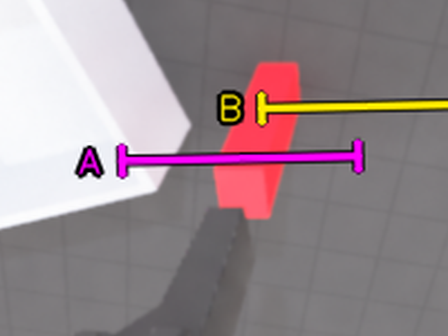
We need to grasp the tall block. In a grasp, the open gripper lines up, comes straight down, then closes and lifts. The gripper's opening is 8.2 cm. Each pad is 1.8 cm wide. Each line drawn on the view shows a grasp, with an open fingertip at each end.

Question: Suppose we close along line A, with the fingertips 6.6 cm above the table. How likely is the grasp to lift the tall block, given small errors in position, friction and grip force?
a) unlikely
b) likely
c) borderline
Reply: b
